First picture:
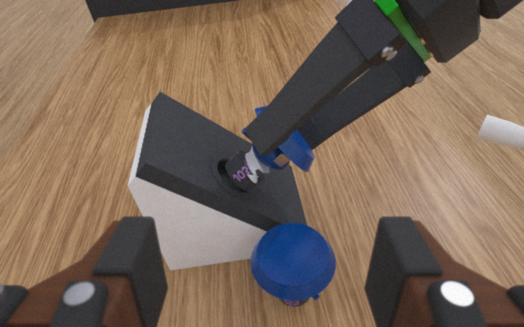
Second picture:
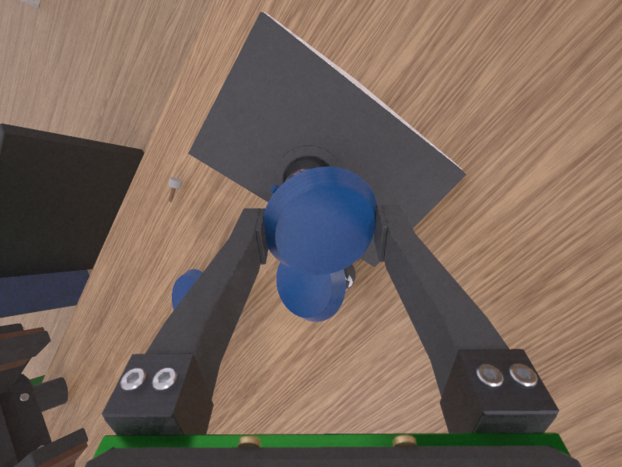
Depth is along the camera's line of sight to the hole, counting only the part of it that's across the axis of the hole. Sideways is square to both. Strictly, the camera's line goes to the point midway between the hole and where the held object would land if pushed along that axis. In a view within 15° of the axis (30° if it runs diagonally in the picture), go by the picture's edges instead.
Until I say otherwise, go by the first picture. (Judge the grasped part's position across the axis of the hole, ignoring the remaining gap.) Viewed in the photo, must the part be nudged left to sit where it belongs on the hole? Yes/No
Yes
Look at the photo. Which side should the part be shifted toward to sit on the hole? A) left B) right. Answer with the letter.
A
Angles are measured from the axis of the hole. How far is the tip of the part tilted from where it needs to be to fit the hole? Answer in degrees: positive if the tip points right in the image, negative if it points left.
-5°
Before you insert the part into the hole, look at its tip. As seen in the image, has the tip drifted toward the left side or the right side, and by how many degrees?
The left side, 5 degrees
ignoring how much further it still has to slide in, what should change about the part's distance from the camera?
make it farther
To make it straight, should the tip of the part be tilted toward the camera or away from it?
The tip should be tilted 12° away from the camera.
